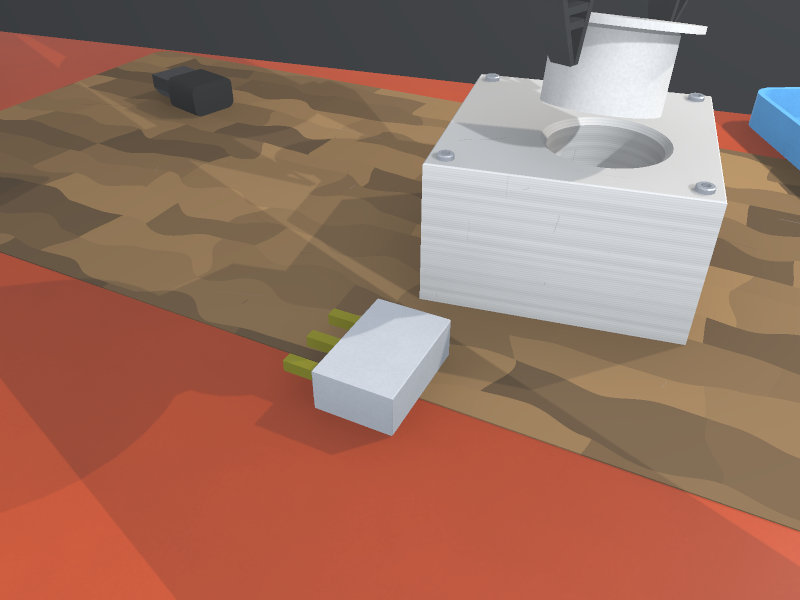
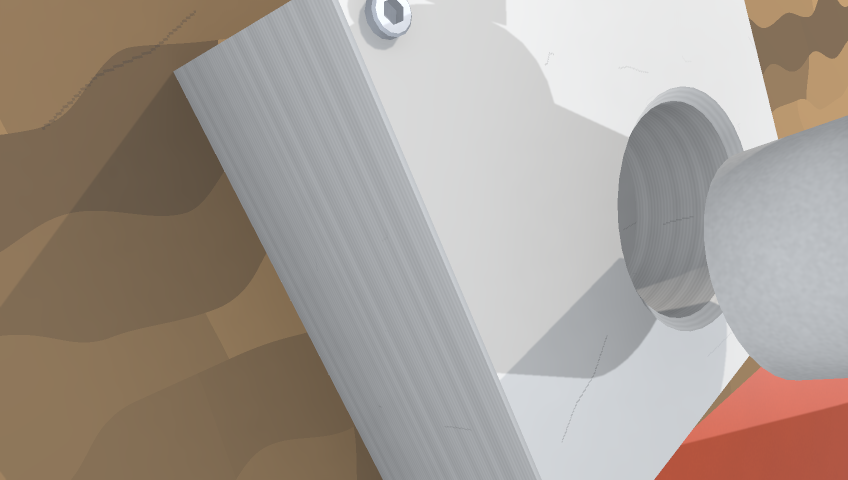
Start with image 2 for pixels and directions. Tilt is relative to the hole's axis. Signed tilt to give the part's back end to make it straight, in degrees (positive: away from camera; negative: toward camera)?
+3.9°
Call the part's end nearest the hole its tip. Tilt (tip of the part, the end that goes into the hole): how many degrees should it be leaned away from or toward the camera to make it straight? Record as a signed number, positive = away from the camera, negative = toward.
-3.9°
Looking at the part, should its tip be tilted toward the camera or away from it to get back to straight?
toward
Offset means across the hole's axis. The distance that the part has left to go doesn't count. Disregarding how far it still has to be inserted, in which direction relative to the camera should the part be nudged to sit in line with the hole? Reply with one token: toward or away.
toward
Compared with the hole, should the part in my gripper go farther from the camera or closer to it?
It should go closer to the camera.
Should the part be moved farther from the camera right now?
No
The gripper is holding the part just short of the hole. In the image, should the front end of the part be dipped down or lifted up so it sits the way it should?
up
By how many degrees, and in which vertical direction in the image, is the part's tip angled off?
12.3° down
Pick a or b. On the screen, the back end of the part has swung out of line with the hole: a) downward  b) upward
b
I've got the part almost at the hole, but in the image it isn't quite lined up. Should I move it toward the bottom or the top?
top
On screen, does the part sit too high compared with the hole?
No
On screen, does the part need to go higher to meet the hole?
Yes
